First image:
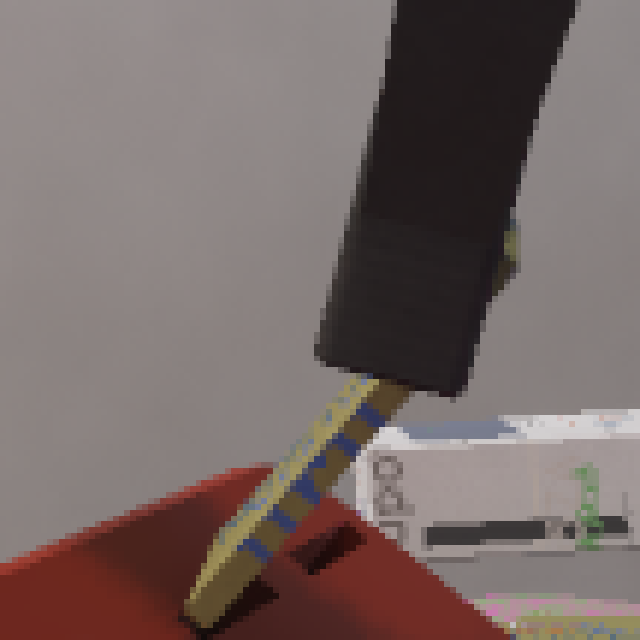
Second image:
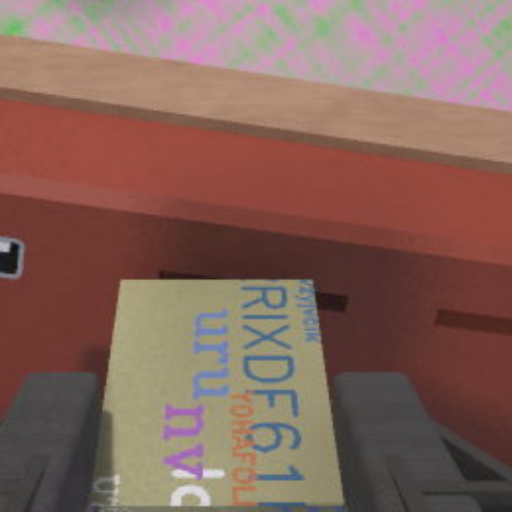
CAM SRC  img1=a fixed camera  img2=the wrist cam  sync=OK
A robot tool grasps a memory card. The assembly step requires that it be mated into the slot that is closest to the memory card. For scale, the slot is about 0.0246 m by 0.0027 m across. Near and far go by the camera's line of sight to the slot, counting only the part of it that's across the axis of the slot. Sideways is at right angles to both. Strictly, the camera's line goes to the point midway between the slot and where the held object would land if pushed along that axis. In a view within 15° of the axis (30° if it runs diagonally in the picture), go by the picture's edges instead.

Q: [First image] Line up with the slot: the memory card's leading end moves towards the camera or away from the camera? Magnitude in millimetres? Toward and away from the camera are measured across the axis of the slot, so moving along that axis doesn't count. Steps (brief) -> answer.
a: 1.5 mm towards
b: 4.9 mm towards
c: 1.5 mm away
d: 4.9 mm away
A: The first image: leading end at (212, 581), slot at (230, 605)
The second image: leading end at (216, 285), slot at (253, 291)
Let g be the gap along the axis, d the offset away from the first image's camera, and s the offset to the right in the first image
s ≈ -2.0 mm
In the first image it looks 0.6 mm out along the axis: 0.97 g + 0.25 d = 0.6
In the second image it looks -4.6 mm across the axis (right is positive): 0.99 d - 0.12 s = -4.6
Solving: g = 1.9 mm, d = -4.9 mm
So: d
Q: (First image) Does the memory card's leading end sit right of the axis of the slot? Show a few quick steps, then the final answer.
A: Leading end at (212, 581), slot at (230, 605)
Gap along the axis ≈ 1.8 mm
Pushed straight in, it lands at (196, 601)
Its miss has a component of 29.2 px left
Scale that way ≈ 14.25 px/mm
Offset = 29.2 / 14.25 = 2.0 mm
So: No
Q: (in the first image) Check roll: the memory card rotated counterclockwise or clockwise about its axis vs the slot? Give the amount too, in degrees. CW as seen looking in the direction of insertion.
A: Counterclockwise, 9°
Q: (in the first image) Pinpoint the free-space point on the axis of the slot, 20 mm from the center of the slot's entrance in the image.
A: (399, 390)
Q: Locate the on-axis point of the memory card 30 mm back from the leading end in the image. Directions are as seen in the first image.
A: (490, 257)
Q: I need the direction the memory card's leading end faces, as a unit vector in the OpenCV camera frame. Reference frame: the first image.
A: [-0.60, 0.77, 0.22]
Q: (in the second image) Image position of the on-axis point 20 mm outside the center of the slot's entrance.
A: (258, 409)
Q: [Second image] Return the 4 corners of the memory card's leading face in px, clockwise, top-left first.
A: (120, 279), (312, 279), (311, 292), (121, 292)
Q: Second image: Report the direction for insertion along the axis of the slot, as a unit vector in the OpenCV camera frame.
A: [0.01, -0.39, 0.92]
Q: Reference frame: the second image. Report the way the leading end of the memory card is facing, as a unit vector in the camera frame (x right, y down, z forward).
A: [0.00, -0.43, 0.90]
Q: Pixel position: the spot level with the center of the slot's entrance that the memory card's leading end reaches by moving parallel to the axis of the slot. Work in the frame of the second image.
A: (216, 276)
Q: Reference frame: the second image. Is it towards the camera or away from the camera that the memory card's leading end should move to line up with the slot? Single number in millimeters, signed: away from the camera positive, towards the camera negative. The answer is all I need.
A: 2.5
